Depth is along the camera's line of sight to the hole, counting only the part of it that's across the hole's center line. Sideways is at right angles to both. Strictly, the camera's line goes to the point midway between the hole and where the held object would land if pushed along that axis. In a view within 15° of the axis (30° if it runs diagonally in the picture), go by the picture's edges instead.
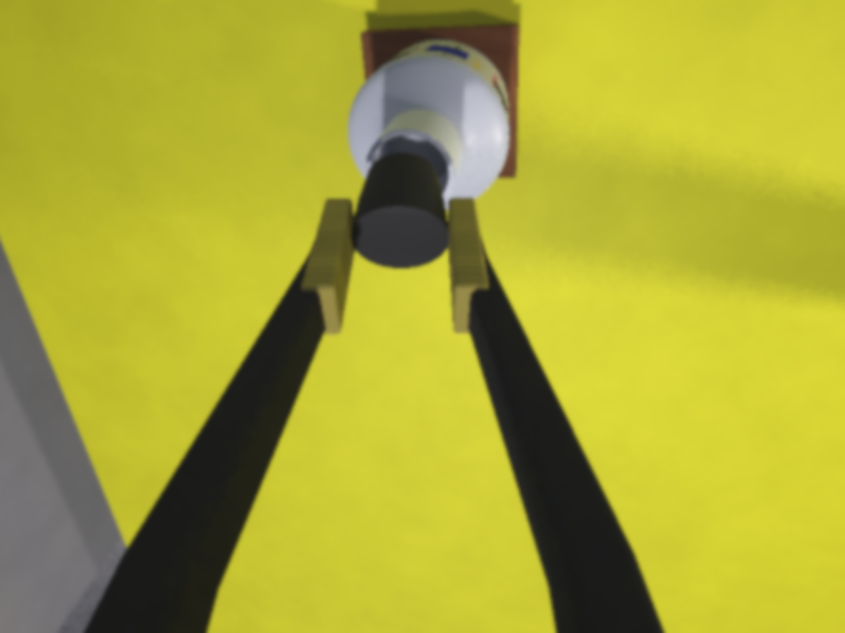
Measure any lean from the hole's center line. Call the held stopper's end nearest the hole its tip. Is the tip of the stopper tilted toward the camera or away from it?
toward
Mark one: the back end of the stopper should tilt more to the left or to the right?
left
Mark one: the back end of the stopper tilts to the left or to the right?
right
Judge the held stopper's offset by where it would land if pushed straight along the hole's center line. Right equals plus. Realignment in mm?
1.2 mm
